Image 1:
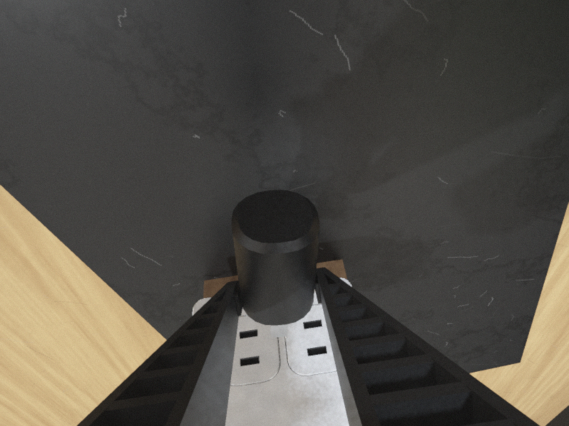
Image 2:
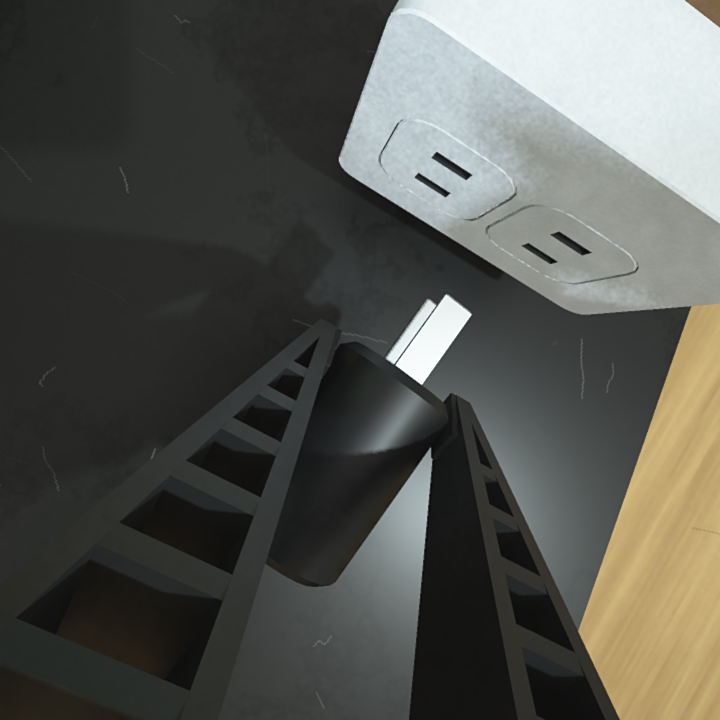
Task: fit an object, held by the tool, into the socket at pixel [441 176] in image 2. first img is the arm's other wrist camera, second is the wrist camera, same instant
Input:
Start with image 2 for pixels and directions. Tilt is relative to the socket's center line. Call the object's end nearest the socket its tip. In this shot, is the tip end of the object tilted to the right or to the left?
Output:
It's tilted to the right.
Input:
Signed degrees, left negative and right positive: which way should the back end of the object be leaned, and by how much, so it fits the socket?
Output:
+7°
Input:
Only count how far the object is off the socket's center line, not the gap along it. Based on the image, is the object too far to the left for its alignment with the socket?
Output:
No
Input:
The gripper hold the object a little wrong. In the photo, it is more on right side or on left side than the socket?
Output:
Right side
